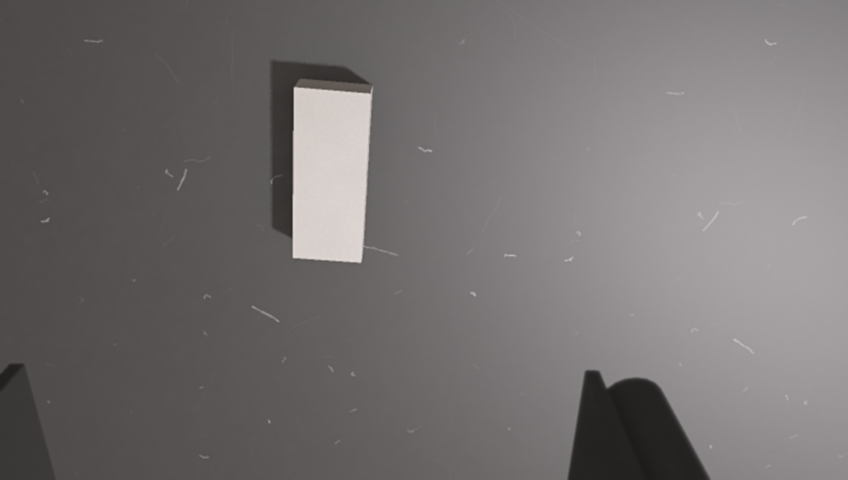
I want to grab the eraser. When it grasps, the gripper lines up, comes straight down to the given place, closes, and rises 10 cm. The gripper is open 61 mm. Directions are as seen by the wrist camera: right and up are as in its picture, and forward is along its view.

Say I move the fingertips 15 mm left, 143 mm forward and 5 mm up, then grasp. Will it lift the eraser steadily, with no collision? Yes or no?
No

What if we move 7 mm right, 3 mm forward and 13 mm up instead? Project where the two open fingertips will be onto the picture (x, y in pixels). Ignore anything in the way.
(119, 319) and (625, 326)

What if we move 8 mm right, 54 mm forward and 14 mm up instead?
(243, 285) and (553, 290)
